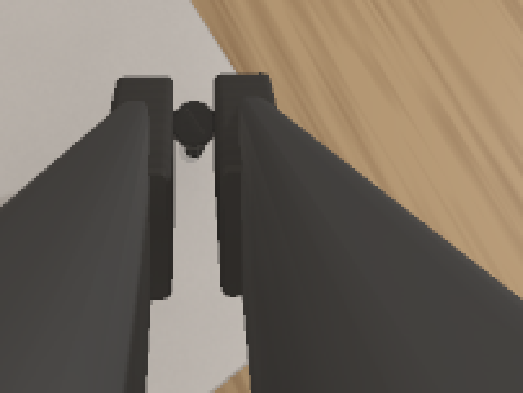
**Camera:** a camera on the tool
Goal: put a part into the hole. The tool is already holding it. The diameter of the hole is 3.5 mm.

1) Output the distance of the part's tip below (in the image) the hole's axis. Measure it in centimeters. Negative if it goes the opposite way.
0.01
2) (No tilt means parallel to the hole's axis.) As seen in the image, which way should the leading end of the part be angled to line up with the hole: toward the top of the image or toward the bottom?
bottom
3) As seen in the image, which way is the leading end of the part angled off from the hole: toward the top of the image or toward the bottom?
top
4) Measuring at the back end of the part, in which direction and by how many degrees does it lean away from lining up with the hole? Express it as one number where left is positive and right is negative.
+15°
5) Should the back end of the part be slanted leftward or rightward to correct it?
It should be slanted rightward.
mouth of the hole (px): (190, 150)
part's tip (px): (194, 147)
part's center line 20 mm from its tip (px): (194, 127)
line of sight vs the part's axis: 7°
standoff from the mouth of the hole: 0.22 cm
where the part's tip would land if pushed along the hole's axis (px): (190, 151)
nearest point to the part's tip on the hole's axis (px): (193, 147)
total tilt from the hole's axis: 17°
